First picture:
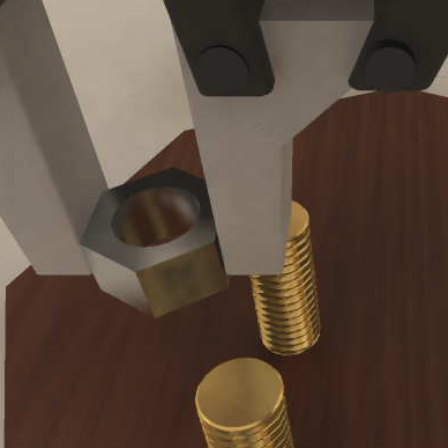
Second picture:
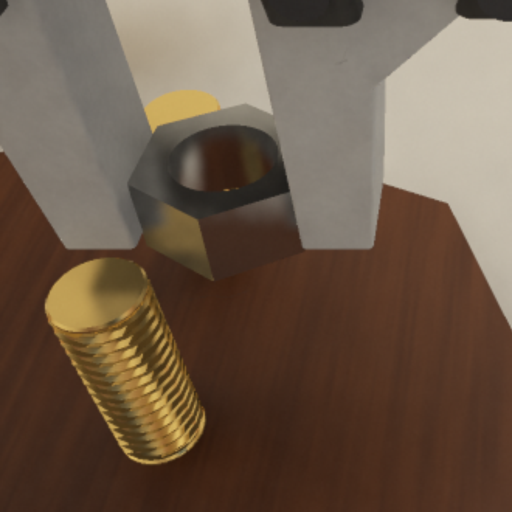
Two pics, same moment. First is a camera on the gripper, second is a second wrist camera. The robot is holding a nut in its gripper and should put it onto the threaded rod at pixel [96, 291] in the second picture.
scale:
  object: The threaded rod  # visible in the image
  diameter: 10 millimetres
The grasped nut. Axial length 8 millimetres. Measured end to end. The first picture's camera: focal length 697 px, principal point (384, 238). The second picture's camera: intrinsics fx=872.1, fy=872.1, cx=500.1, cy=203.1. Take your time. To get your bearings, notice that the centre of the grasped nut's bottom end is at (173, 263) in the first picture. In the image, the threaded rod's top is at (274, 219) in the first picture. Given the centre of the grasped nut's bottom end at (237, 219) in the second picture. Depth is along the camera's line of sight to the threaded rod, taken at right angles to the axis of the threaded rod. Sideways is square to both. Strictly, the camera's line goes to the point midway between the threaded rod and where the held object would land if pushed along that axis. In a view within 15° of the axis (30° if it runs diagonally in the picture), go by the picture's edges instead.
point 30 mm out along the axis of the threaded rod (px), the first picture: (245, 15)
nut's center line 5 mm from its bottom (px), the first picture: (163, 236)
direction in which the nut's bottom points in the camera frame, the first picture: [0.04, 0.71, 0.71]
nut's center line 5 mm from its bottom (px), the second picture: (229, 183)
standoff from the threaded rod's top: 0.6 mm
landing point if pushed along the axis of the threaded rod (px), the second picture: (238, 223)
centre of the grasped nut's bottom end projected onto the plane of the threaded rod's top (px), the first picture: (174, 266)
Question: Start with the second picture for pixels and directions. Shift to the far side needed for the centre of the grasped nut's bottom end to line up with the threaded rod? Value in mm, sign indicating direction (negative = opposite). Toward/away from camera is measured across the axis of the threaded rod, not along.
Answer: -2.4
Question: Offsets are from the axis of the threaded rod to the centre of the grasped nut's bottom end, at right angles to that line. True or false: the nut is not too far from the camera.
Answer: False
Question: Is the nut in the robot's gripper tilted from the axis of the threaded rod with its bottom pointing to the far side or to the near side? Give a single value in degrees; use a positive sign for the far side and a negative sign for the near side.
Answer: -1
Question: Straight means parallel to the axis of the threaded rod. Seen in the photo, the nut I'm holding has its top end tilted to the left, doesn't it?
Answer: No
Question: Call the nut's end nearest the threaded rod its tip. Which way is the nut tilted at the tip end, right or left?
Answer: Left
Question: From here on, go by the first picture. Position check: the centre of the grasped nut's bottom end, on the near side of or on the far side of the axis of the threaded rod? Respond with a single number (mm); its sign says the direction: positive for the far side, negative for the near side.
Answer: -5.4
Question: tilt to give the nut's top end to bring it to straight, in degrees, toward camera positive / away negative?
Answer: -2°
